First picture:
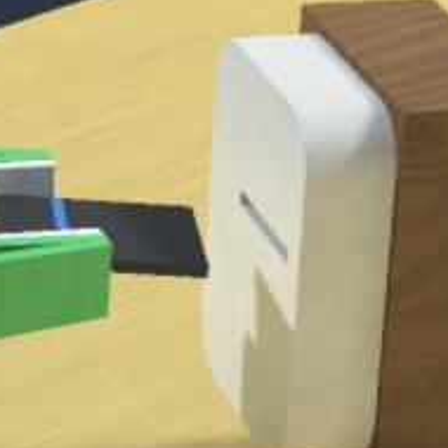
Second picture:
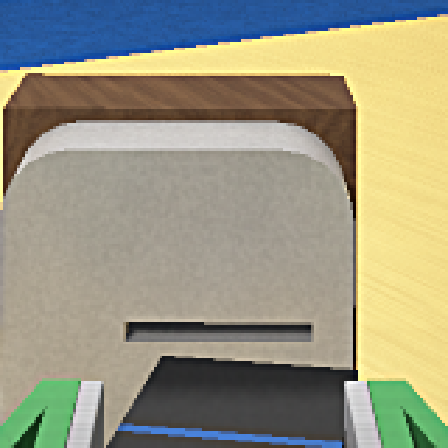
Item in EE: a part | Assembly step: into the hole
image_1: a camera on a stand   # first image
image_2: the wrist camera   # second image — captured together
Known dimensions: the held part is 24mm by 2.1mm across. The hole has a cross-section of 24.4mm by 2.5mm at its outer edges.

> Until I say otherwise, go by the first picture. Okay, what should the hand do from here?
Swing the part's rear end 7° toward the bottom of the picture and 8° to the near side, pivoting on its leading end. Move the part 1.8 mm toward the top of the picture and 4.5 mm to the far side. Then push it straight in.
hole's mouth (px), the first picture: (263, 226)
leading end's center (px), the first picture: (200, 241)
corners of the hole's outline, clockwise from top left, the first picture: (241, 189), (288, 249), (287, 264), (240, 203)
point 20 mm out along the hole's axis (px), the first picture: (139, 233)
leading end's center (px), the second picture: (258, 370)
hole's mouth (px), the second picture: (218, 332)
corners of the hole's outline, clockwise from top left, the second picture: (125, 322), (312, 323), (312, 342), (125, 341)
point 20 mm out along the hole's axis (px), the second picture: (218, 403)
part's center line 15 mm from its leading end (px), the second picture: (238, 421)
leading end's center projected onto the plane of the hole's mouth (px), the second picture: (256, 330)
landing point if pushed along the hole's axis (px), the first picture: (273, 237)
